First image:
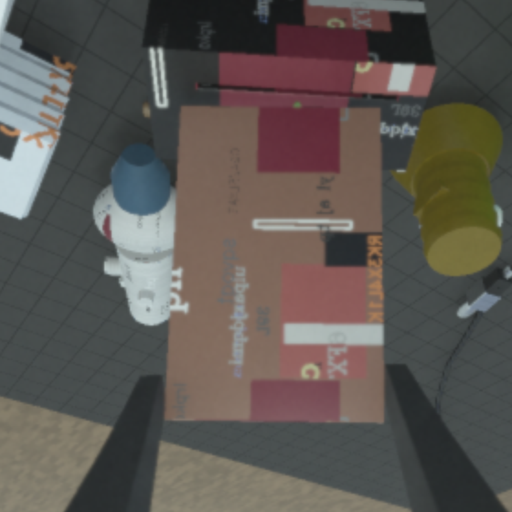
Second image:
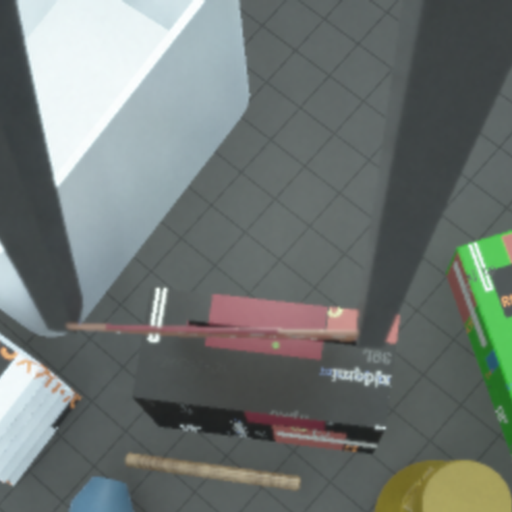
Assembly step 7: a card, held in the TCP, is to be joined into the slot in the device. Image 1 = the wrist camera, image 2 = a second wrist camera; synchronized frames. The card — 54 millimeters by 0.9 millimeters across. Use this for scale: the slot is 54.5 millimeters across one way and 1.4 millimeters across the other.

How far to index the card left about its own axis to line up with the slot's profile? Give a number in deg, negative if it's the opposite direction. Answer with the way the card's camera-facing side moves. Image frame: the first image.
-5

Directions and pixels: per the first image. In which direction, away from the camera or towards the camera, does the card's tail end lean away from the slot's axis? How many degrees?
away, 18°

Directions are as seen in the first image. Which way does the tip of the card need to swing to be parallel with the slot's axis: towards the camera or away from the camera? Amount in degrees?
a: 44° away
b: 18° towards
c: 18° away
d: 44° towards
c

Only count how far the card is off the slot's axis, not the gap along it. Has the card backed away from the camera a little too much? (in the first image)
Yes

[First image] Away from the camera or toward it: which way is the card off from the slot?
away

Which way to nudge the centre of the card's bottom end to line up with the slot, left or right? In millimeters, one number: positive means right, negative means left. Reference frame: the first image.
5.0

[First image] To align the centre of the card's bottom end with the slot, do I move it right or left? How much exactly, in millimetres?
right, 5.0 mm

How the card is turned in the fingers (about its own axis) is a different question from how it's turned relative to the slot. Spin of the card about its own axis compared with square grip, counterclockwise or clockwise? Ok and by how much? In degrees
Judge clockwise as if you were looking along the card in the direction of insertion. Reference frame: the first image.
counterclockwise, 1°

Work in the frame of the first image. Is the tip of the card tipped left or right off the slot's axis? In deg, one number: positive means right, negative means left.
2

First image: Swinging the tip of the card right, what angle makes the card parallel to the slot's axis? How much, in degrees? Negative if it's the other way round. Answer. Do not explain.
-2
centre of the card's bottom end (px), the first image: (280, 107)
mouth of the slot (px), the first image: (298, 92)
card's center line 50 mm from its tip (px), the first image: (277, 282)
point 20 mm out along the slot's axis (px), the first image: (300, 143)
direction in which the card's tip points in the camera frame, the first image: [0.01, -0.98, 0.19]
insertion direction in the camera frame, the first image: [-0.02, -0.87, 0.49]
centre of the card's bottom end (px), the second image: (259, 336)
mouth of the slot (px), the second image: (277, 333)
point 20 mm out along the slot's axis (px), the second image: (274, 308)
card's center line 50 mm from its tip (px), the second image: (236, 333)
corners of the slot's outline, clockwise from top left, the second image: (192, 321), (365, 341), (364, 345), (191, 325)
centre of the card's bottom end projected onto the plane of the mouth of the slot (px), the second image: (260, 340)
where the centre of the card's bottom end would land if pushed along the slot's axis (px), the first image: (280, 100)

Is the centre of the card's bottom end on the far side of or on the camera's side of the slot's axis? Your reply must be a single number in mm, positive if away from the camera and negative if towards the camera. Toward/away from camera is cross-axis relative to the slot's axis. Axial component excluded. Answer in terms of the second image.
-1.3
